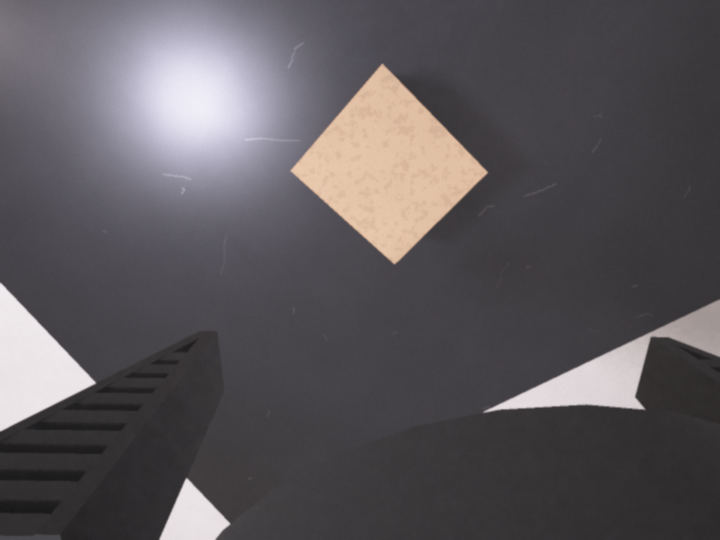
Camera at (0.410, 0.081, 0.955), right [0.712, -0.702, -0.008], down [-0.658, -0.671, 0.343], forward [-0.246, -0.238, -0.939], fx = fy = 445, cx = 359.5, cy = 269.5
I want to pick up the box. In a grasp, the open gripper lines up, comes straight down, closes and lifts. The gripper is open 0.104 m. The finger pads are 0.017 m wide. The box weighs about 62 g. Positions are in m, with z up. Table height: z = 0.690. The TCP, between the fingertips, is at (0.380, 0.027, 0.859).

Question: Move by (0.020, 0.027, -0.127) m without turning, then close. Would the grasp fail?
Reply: No

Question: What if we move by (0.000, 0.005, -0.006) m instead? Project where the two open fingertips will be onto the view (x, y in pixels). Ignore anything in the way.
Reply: (212, 336) and (617, 341)

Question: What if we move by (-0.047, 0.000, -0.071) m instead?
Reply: (201, 339) and (446, 342)

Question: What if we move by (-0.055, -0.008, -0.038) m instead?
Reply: (172, 411) and (460, 414)

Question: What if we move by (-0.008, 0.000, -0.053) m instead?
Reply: (251, 296) and (538, 300)
